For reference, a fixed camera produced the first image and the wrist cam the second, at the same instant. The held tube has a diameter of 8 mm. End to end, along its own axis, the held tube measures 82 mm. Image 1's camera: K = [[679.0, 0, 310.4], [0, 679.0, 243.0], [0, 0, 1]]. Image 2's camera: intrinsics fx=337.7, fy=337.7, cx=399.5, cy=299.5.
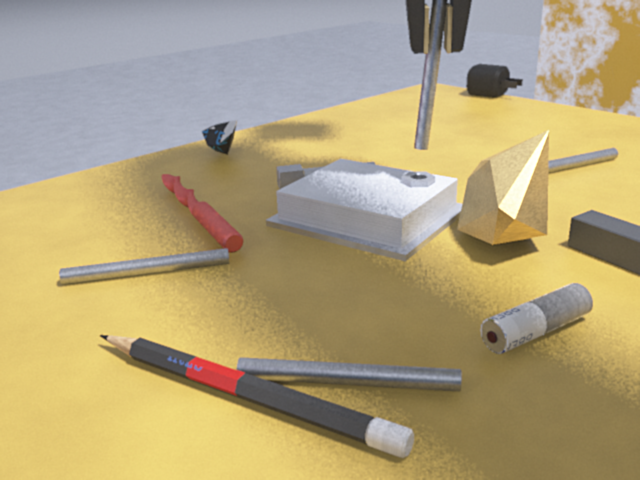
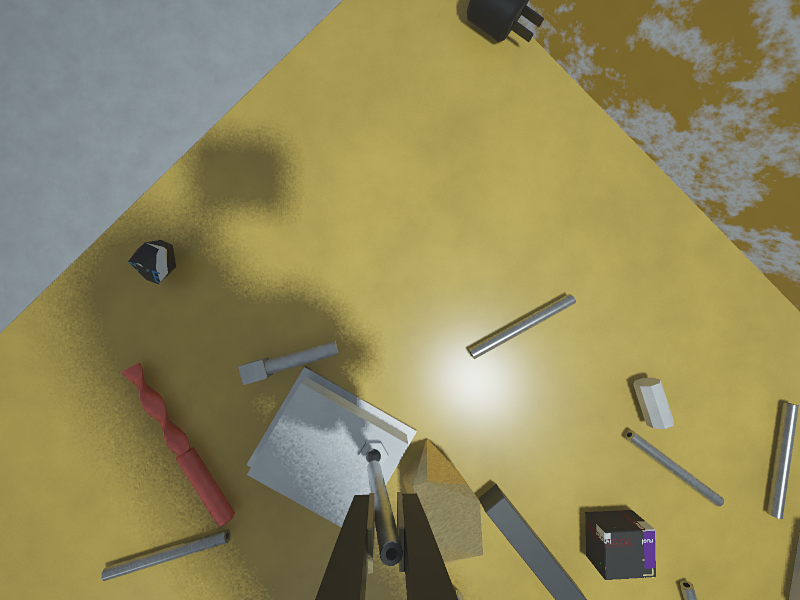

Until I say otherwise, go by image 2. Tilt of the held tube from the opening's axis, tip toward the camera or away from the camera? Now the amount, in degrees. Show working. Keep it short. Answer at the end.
Tip at (373, 467)
50 mm back along its center line: (382, 509)
If it were straight, that would be at (369, 524)
The difference has a component of 14.8 px toward the camera
At about 2.31 px/mm, that's 14.8 / 2.31 = 6.4 mm
Its rear end leans asin(6.4 / 50) = 7° that way, so its tip points away from the camera
Answer: away, 7 degrees
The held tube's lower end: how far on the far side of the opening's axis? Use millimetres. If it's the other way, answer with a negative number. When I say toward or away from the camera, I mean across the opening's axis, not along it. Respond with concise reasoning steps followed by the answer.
Image 2: tip at (373, 467), opening at (373, 456)
Image 1: tip at (420, 148), opening at (418, 176)
Let g be the gap along the axis, d the offset away from image 2's camera, and s the offset to the right in image 2
s ≈ 0.8 mm
In image 2 it looks 5.9 mm out along the axis: 0.42 g + 0.91 d = 5.9
In image 1 it looks 15.3 mm out along the axis: 0.94 g - 0.33 d = 15.3
Solving: g = 16.0 mm, d = -0.9 mm
Answer: -0.9
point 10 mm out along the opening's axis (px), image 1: (419, 159)
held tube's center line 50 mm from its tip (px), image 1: (432, 55)
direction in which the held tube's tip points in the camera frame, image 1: [-0.08, 0.95, 0.32]
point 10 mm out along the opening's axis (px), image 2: (372, 464)
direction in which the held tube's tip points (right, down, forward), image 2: [-0.15, 0.12, 0.98]
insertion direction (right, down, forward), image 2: [-0.04, 0.00, 1.00]
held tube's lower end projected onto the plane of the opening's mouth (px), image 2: (374, 455)
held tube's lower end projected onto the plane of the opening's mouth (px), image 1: (420, 175)
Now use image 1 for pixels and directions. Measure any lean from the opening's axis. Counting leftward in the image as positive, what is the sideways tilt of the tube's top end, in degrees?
-6°
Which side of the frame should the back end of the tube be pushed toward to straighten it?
Left
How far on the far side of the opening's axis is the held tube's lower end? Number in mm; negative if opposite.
0.9
